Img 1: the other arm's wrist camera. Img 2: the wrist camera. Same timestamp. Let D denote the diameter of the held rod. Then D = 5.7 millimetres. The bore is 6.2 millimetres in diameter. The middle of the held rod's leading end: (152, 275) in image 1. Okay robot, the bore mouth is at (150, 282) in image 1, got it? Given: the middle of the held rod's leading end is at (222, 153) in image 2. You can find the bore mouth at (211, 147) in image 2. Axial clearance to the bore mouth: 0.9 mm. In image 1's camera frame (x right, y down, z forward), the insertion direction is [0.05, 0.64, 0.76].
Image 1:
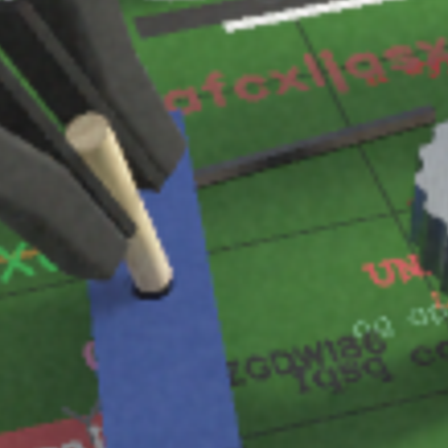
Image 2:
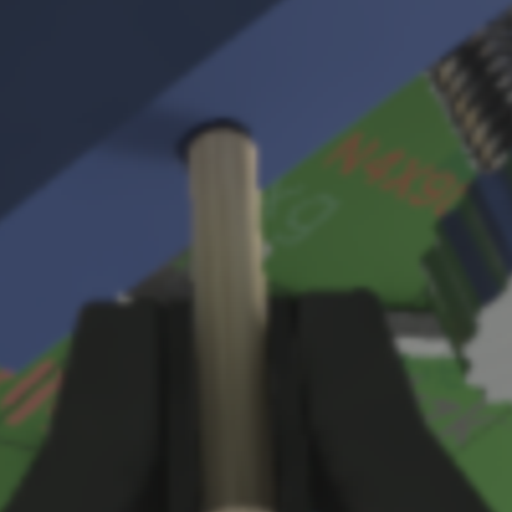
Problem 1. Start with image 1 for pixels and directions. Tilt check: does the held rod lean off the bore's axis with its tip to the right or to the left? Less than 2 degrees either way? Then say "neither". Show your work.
Tip at (152, 275)
30 mm back along its center line: (102, 163)
If it were straight, that would be at (143, 123)
The difference has a component of 43.3 px to the left
At about 7.56 px/mm, that's 43.3 / 7.56 = 5.7 mm
Its rear end leans asin(5.7 / 30) = 11° that way, so its tip points to the right
=> right
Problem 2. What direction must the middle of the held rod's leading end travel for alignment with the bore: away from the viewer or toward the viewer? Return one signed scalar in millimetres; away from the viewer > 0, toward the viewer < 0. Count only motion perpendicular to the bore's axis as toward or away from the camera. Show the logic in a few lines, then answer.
Image 1: tip at (152, 275), bore at (150, 282)
Image 2: tip at (222, 153), bore at (211, 147)
Let g be the gap along the axis, d the offset away from image 1's camera, and s the offset to the right in image 1
s ≈ 0.4 mm
In image 1 it looks 1.1 mm out along the axis: 0.67 g + 0.74 d = 1.1
In image 2 it looks 0.8 mm out along the axis: 0.79 g - 0.21 d + 0.58 s = 0.8
Solving: g = 0.9 mm, d = 0.7 mm
=> -0.7
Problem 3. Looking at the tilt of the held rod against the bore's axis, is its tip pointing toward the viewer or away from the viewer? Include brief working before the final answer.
If it were straight, the held rod would be seen about 43° from end-on
It's seen about 32° from end-on
Its rear end leans 43 - 32 = 11° toward the viewer, so its tip points away from the viewer
=> away
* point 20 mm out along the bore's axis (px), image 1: (144, 185)
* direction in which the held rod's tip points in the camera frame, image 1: [0.23, 0.45, 0.86]
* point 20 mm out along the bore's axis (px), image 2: (286, 329)
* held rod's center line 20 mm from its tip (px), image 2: (230, 339)
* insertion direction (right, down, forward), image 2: [-0.35, -0.75, 0.56]
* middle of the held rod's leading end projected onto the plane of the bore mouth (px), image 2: (219, 145)
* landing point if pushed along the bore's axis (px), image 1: (152, 279)
